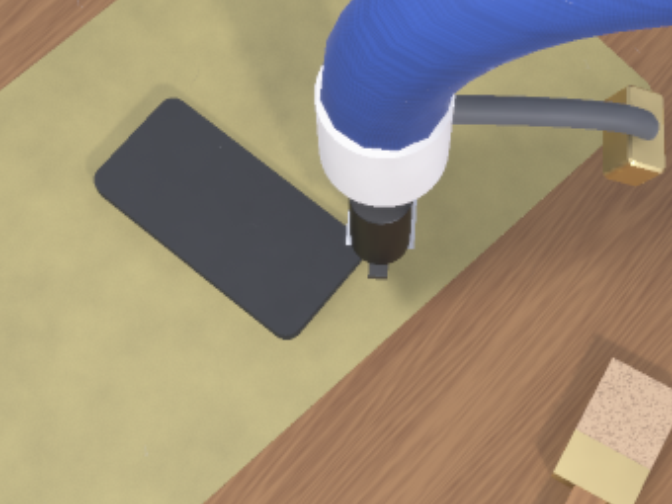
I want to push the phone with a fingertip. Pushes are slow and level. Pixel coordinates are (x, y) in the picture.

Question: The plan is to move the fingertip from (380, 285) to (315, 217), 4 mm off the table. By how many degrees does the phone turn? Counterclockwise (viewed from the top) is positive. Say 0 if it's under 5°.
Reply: 14
